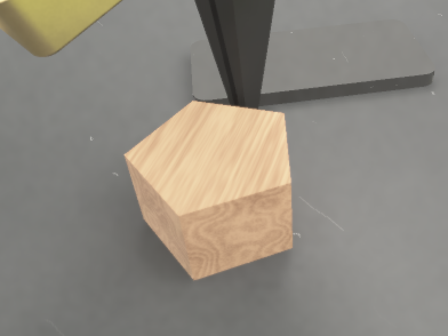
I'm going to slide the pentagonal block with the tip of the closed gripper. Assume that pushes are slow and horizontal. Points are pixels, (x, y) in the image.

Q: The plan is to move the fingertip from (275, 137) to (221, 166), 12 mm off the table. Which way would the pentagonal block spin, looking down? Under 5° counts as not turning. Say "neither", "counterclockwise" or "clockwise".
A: counterclockwise
